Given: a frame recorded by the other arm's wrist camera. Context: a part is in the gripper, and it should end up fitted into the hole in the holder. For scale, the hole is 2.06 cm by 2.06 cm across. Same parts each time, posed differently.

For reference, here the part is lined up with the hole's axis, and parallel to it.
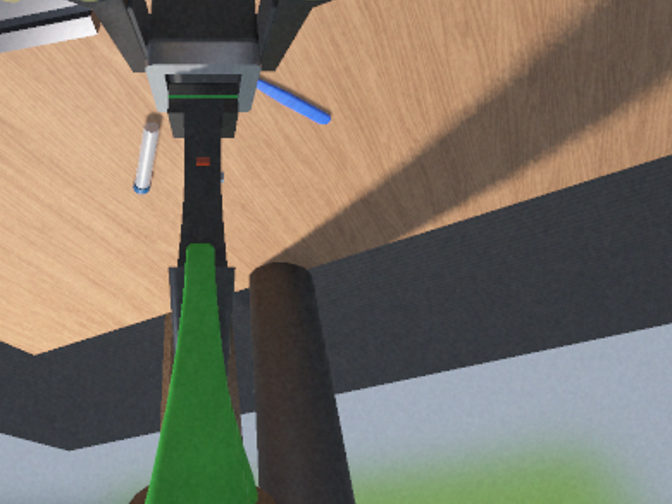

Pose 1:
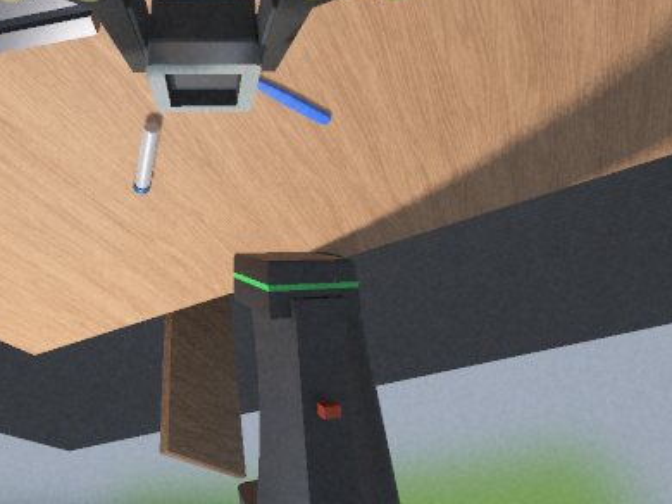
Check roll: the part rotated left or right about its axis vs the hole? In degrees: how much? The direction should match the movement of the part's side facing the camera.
Right, 16 degrees
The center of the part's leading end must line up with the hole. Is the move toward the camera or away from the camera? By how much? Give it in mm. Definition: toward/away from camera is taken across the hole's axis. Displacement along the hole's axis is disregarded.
Away, 8.4 mm
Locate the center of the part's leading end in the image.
[289, 255]

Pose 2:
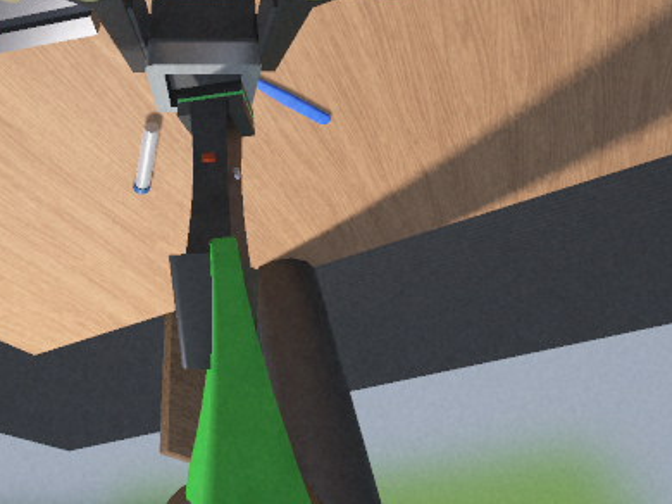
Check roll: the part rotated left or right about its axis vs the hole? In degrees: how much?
Left, 15 degrees
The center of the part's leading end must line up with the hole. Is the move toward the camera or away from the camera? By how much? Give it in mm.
Toward, 3.1 mm
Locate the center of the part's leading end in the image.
[217, 98]

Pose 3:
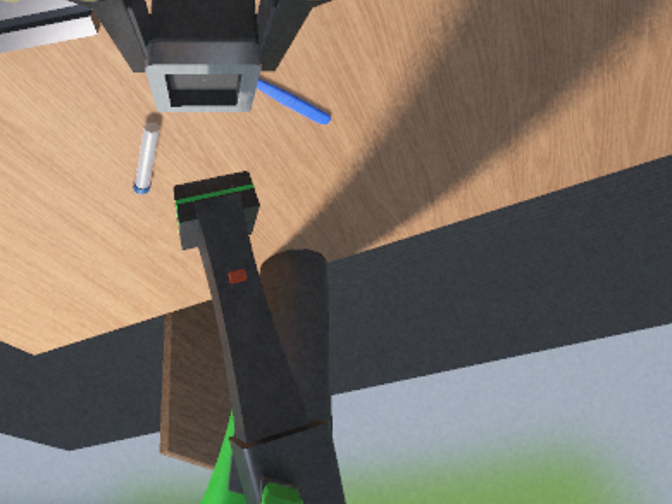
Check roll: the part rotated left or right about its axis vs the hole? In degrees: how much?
Right, 3 degrees
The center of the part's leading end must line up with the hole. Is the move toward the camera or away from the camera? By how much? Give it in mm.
0.0 mm
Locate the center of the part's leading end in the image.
[210, 194]

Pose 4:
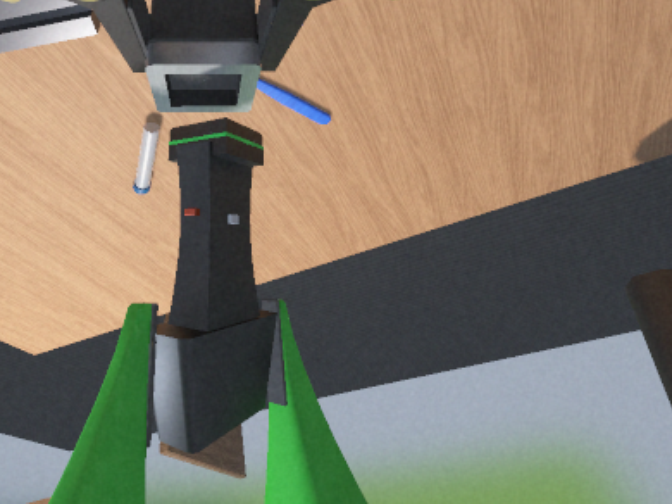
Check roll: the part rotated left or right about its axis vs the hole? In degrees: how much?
Left, 36 degrees
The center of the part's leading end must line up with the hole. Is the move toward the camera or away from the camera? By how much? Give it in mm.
Toward, 0.2 mm
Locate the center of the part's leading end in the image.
[216, 130]

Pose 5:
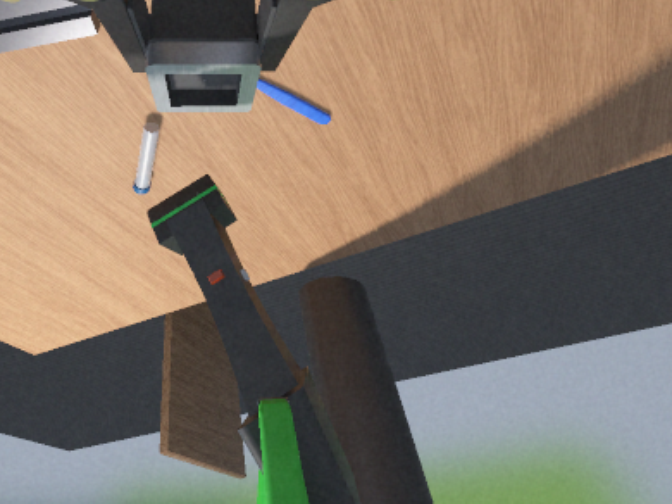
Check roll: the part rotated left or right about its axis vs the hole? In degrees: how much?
Left, 12 degrees
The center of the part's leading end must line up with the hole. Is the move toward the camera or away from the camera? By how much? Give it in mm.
Toward, 8.6 mm
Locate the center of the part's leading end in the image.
[186, 200]
